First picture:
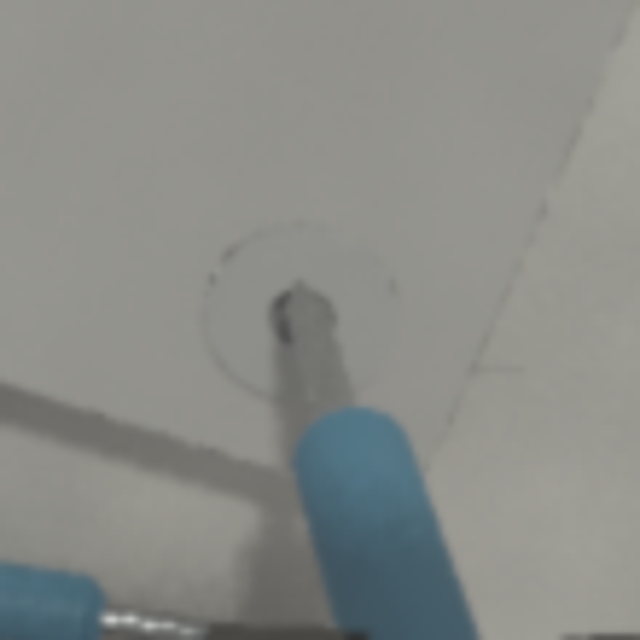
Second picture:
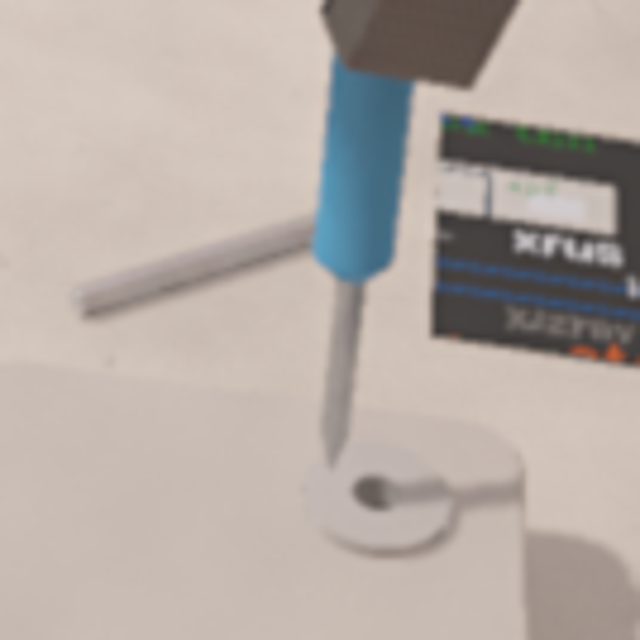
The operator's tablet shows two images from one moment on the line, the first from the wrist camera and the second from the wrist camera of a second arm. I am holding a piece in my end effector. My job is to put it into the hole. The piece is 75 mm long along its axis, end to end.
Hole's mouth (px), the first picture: [301, 318]
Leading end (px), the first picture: [296, 280]
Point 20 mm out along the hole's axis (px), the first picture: [282, 441]
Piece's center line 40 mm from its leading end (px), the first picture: [385, 565]
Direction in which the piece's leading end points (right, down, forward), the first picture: [-0.22, -0.54, 0.82]
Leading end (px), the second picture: [330, 469]
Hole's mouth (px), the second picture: [377, 493]
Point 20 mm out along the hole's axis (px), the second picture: [405, 364]
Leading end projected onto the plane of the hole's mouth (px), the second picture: [325, 498]
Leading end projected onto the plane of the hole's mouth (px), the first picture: [300, 255]
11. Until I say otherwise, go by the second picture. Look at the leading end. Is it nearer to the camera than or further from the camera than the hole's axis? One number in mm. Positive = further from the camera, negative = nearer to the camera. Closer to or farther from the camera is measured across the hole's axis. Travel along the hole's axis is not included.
-2.6
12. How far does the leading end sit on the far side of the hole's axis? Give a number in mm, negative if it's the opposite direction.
-2.6
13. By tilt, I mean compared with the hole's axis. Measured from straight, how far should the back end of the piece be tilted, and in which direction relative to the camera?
12°, toward the camera
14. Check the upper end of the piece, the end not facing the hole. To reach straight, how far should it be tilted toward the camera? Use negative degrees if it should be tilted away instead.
12°
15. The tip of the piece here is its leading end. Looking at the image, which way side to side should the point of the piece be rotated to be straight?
Left
